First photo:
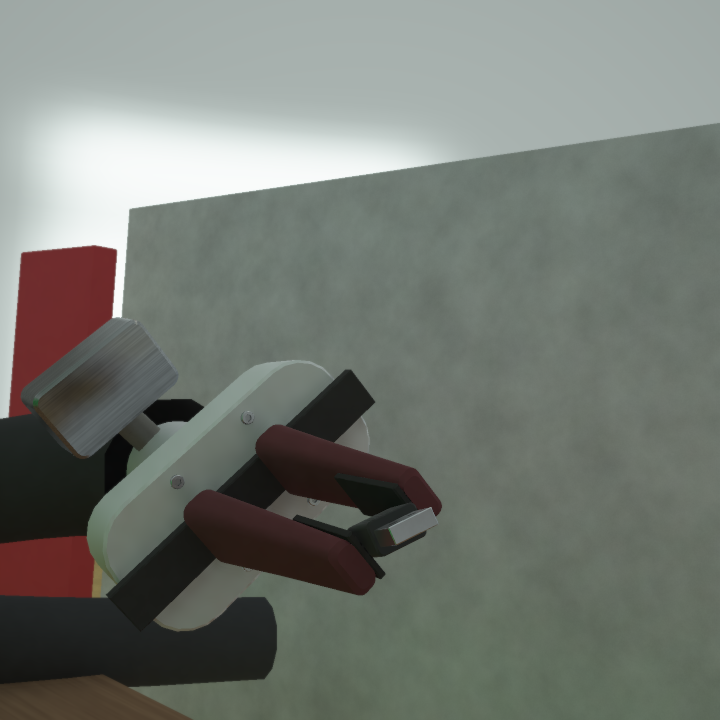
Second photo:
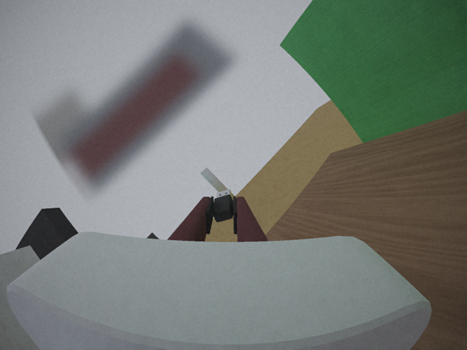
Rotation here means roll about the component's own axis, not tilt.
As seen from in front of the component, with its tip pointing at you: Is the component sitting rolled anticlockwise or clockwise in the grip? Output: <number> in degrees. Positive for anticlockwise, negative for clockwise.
-20
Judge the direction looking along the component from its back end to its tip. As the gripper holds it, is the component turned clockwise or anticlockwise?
Anticlockwise
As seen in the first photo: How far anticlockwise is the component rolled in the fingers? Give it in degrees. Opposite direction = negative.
-20
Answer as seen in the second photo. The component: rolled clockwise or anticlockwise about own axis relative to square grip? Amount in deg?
Anticlockwise, 20 deg
